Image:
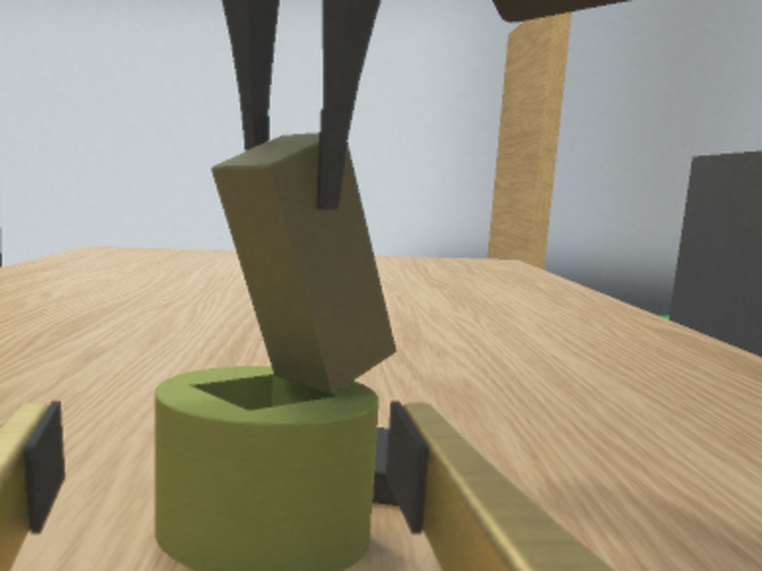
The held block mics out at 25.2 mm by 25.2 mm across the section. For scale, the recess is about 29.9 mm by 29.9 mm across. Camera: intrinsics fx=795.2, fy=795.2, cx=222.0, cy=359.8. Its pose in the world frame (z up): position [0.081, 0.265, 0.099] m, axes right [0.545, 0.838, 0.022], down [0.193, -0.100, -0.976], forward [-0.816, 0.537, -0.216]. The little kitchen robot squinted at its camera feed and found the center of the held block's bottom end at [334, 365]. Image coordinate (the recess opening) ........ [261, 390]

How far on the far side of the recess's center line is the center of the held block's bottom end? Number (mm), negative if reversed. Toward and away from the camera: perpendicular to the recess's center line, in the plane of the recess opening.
+8.0
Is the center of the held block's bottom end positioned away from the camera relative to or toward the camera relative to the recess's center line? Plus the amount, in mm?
8.0 mm away
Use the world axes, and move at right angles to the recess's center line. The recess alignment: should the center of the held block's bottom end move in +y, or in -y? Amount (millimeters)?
20.7 mm -y
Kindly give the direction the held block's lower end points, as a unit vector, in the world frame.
[0.00, 0.37, -0.93]
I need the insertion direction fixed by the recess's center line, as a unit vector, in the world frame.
[0.00, 0.00, -1.00]
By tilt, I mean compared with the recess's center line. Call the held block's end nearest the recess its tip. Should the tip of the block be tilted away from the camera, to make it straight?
No
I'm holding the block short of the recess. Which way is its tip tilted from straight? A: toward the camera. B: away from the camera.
B
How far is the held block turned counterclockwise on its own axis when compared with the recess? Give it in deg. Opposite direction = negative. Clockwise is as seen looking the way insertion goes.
+1
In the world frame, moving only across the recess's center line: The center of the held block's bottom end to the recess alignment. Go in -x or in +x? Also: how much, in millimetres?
6.5 mm -x
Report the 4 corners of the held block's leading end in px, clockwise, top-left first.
[277, 376], [336, 340], [394, 353], [332, 394]
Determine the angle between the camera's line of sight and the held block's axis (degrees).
64
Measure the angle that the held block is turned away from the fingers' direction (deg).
22
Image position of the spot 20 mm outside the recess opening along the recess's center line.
[264, 320]
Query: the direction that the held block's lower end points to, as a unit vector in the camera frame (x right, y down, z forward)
[0.29, 0.87, 0.40]
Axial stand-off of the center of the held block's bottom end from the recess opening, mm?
6.4 mm
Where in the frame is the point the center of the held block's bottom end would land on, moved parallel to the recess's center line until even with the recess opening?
[333, 387]
